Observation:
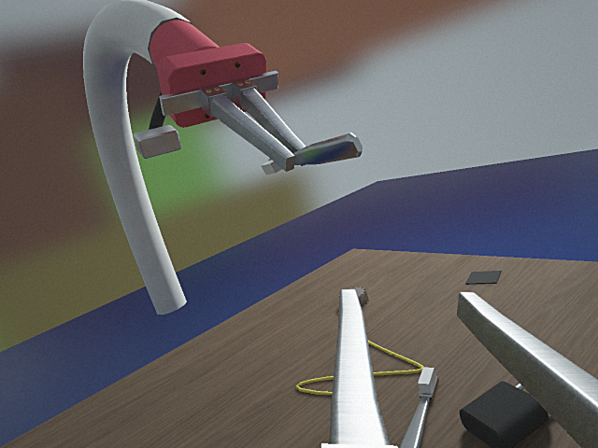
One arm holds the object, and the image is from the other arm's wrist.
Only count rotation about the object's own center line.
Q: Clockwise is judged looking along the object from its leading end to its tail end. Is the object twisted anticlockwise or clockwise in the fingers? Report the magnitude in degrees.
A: 12 degrees anticlockwise
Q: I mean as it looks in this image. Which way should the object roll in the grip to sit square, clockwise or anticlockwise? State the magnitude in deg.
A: 12 degrees clockwise
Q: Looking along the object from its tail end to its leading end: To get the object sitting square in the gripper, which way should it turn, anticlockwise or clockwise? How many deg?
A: 12 degrees anticlockwise
